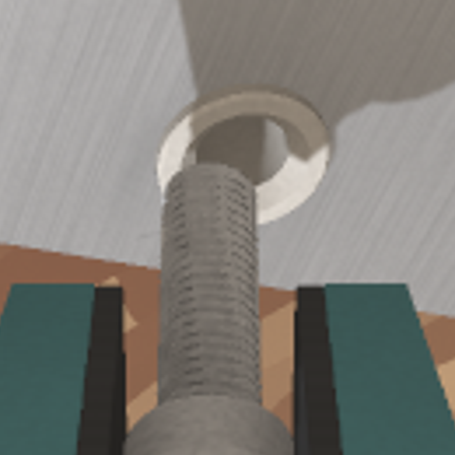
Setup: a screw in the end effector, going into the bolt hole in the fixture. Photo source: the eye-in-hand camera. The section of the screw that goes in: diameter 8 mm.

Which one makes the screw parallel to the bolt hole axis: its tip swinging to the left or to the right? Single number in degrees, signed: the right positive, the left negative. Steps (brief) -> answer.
Tip at [209, 196]
20 mm back along its center line: [209, 368]
If it were straight, that would be at [250, 369]
The difference has a component of 39.5 px to the left
At about 13.15 px/mm, that's 39.5 / 13.15 = 3.0 mm
Its tail end leans asin(3.0 / 20) = 9° that way, so its tip points to the right
Final answer: -9
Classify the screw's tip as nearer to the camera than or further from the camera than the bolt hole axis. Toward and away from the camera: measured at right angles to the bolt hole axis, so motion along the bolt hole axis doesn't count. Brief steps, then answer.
Tip at [209, 196], bolt hole at [245, 165]
Gap along the axis ≈ 4.2 mm
Pushed straight in, it lands at [201, 163]
Its miss has a component of 12.7 px nearer to the camera
Scale that way ≈ 8.82 px/mm
Offset = 12.7 / 8.82 = 1.4 mm
Final answer: nearer
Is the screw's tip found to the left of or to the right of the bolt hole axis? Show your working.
Tip at [209, 196], bolt hole at [245, 165]
Gap along the axis ≈ 4.2 mm
Pushed straight in, it lands at [201, 163]
Its miss has a component of 42.0 px to the left
Scale that way ≈ 11.71 px/mm
Offset = 42.0 / 11.71 = 3.6 mm
Final answer: left
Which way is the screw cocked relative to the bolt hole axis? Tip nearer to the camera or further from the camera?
further
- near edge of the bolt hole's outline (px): [236, 129]
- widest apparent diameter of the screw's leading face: 92 px
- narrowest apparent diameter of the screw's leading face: 70 px
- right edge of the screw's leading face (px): [254, 189]
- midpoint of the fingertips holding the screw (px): [209, 405]
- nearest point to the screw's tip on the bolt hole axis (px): [254, 198]
